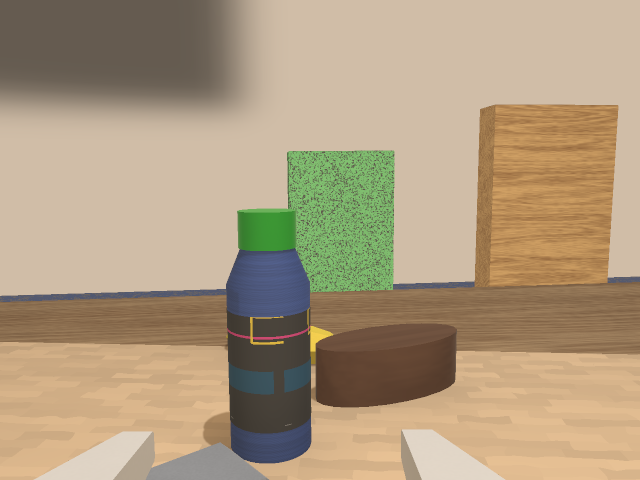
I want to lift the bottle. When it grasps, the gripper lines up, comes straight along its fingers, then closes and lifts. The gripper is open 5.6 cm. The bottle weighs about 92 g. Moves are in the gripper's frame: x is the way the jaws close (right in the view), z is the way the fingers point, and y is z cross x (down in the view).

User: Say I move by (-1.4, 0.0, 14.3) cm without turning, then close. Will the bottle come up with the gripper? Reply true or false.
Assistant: true

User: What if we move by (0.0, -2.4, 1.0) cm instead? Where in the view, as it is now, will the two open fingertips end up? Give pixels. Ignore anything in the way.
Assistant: (162, 331) and (395, 329)

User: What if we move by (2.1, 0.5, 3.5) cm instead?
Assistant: (265, 398) and (455, 397)
